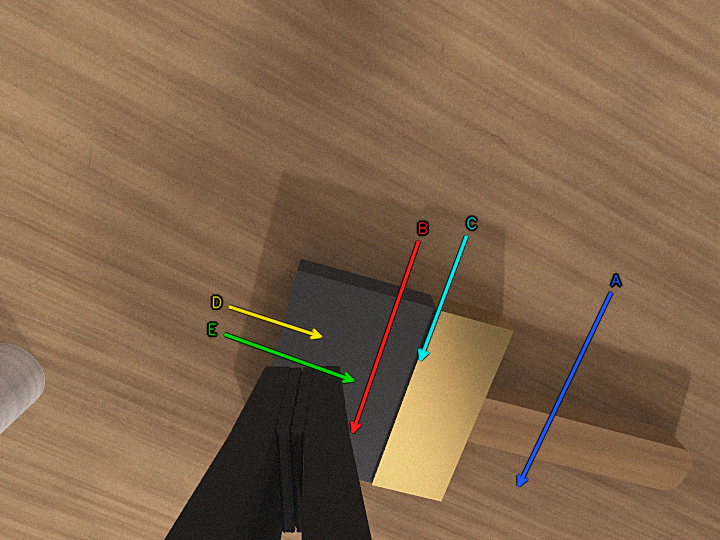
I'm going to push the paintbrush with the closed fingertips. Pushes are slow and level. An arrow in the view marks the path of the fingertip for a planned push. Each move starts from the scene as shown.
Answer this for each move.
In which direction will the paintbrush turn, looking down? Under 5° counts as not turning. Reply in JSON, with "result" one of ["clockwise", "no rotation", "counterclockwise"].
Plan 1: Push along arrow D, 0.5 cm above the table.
{"result": "no rotation"}
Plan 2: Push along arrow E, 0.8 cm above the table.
{"result": "no rotation"}
